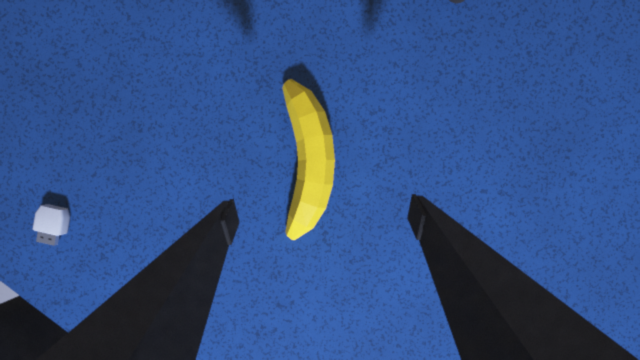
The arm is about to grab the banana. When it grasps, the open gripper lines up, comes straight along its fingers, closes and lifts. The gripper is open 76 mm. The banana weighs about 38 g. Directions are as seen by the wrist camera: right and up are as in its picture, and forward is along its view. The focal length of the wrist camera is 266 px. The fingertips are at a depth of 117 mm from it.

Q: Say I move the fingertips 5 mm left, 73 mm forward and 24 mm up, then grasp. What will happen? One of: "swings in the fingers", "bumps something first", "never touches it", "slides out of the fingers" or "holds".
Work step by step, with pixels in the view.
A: Open fingertips: (261, 165) and (367, 162)
Their height above the table: 12 mm
Way in: clear.
The fingers overlap it by 16 mm from their tips.
Width at the pads: 26 mm
Once gripped, the pads press on it about 10° from head-on.
Weight: about 38 g
Center of mass: (309, 160)
The pads can hold that.
Answer: holds
